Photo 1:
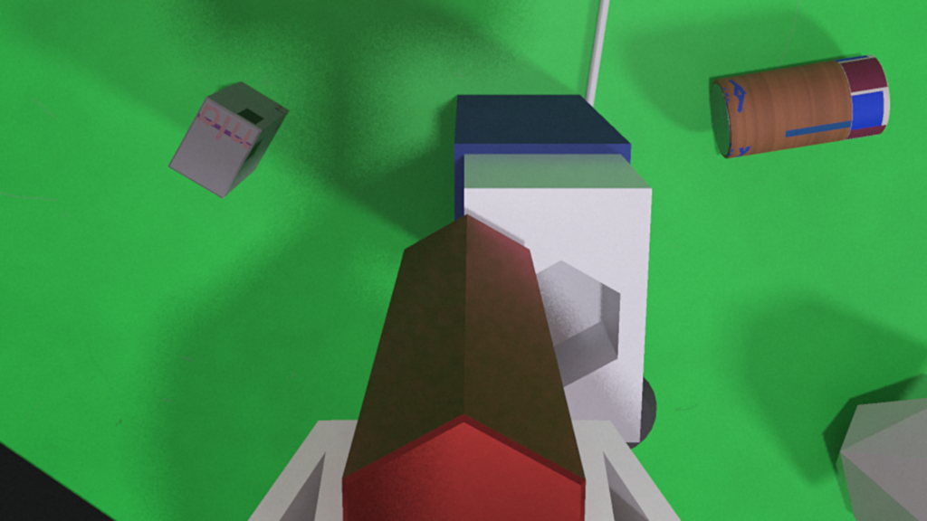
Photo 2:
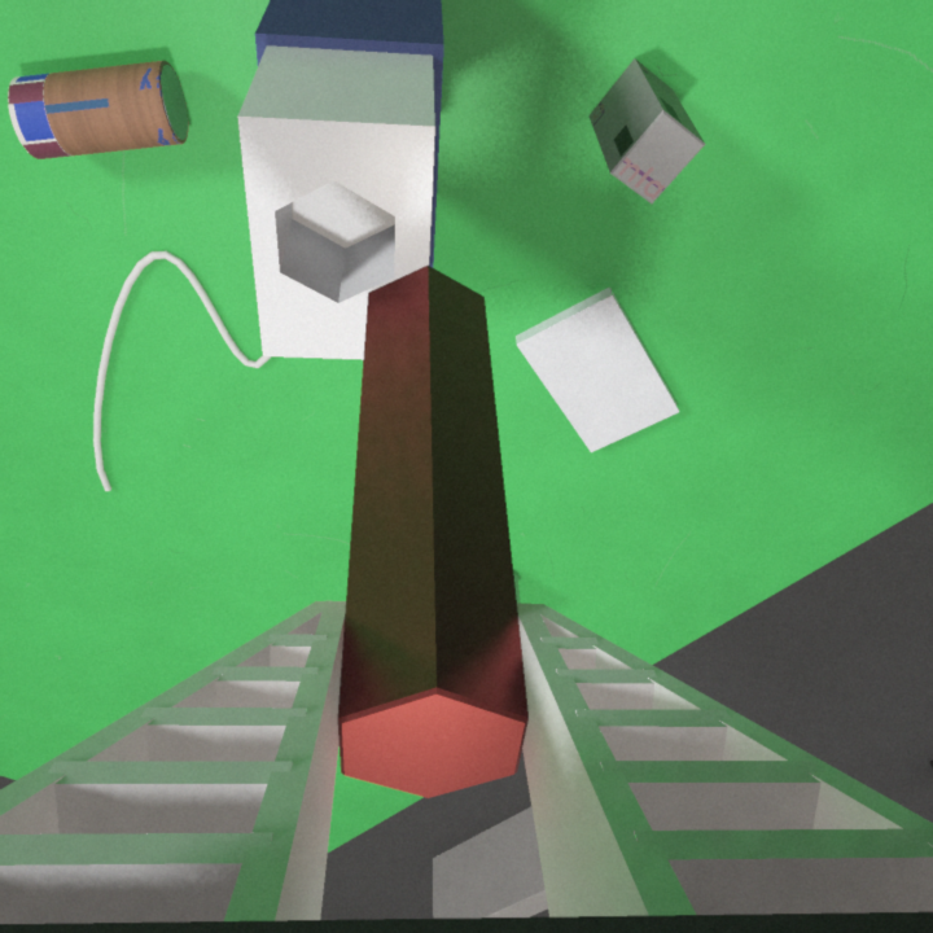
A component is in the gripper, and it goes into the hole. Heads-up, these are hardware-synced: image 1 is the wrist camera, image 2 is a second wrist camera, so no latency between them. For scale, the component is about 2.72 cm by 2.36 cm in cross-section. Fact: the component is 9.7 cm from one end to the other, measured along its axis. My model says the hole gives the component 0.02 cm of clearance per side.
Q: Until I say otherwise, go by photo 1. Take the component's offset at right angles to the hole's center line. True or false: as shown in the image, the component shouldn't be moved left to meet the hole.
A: True

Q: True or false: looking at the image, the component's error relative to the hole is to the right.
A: False

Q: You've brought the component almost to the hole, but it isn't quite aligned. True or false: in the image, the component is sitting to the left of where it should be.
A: True

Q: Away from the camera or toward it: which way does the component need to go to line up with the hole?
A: away

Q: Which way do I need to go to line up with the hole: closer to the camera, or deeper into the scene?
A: Deeper into the scene.
